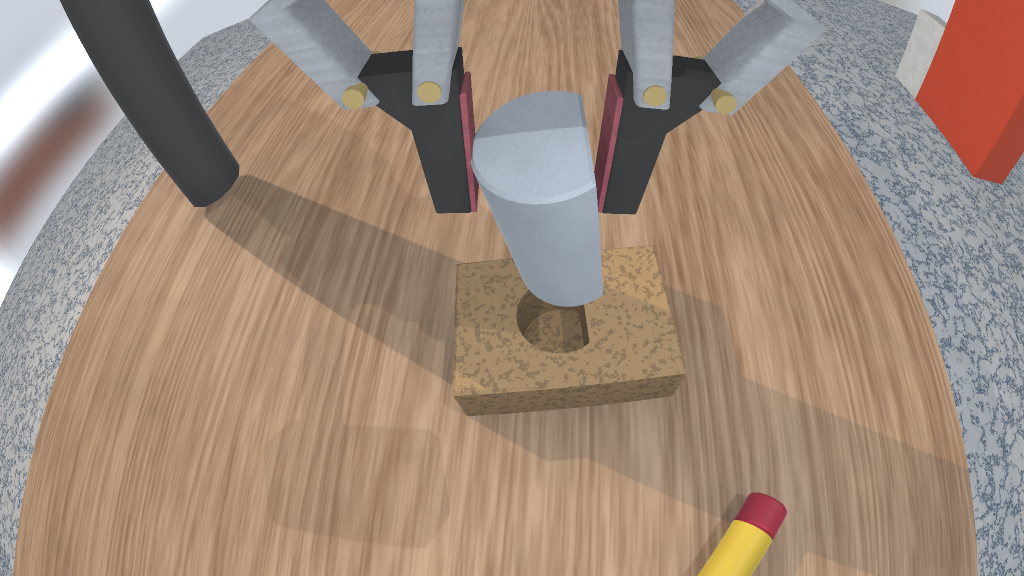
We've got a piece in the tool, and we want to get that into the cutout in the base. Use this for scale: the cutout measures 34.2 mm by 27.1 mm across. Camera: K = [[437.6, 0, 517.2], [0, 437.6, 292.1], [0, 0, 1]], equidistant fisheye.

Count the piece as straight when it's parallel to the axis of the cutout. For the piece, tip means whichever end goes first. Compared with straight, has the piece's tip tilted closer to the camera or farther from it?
Farther from the camera.

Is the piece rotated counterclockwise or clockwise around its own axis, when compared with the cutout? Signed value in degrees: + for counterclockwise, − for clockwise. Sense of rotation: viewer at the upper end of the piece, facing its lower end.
-3

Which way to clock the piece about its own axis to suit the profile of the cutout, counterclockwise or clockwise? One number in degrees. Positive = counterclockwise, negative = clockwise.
+3

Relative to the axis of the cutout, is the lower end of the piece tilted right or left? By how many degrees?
Right, 5°
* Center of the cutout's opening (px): [559, 313]
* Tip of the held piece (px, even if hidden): [569, 259]
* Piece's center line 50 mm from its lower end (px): [548, 159]
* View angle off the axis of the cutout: 30°
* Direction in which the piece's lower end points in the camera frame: [0.20, 0.39, 0.90]
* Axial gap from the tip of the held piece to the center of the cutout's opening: 35.4 mm
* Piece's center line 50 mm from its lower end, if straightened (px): [567, 133]
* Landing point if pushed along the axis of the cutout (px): [570, 314]
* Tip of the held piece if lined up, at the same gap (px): [557, 259]
